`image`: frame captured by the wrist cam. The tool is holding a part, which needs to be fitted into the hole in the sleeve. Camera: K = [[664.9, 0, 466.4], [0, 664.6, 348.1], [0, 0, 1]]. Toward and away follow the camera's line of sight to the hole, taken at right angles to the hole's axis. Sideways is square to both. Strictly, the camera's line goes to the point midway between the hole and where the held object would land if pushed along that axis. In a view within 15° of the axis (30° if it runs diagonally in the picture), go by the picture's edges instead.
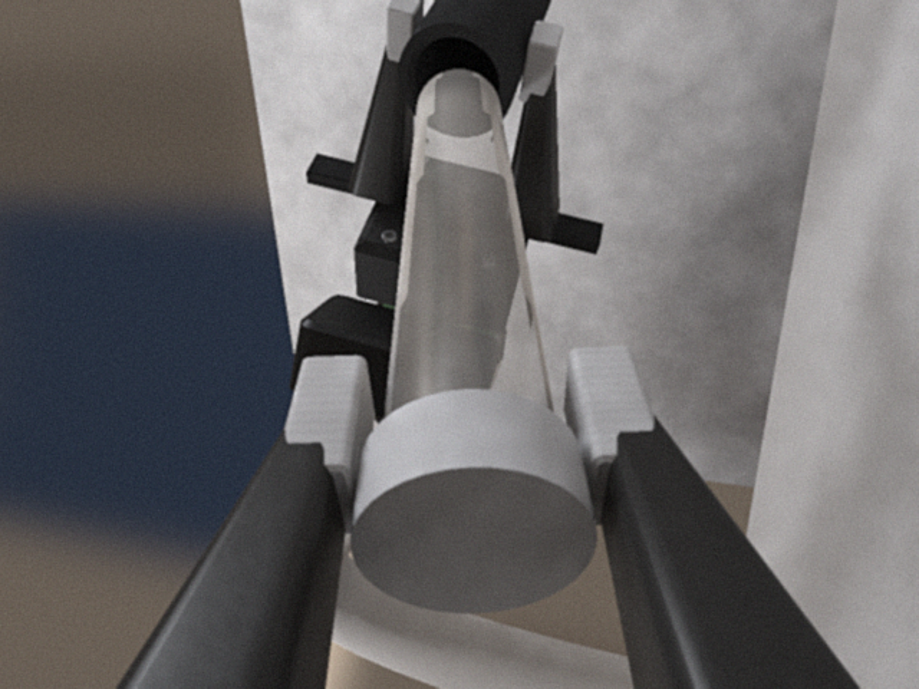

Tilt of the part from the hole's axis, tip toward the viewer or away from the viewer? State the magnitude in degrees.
Away, 16 degrees
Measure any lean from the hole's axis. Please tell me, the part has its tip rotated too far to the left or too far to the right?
Too far to the left.
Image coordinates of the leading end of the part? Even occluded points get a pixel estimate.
(458, 111)
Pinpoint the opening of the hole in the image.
(455, 83)
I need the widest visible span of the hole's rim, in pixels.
90 px
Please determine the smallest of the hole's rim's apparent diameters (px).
78 px
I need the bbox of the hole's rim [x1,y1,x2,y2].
[412, 39, 498, 124]
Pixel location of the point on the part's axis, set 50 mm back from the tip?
(462, 206)
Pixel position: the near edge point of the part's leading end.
(474, 76)
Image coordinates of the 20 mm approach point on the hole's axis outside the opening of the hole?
(433, 125)
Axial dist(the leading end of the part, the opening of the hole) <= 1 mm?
No
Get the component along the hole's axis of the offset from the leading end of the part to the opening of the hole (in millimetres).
12.1 mm
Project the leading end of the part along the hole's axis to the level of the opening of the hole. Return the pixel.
(470, 87)
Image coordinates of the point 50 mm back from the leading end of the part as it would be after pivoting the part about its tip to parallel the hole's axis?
(395, 243)
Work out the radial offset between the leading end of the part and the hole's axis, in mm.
4.0 mm
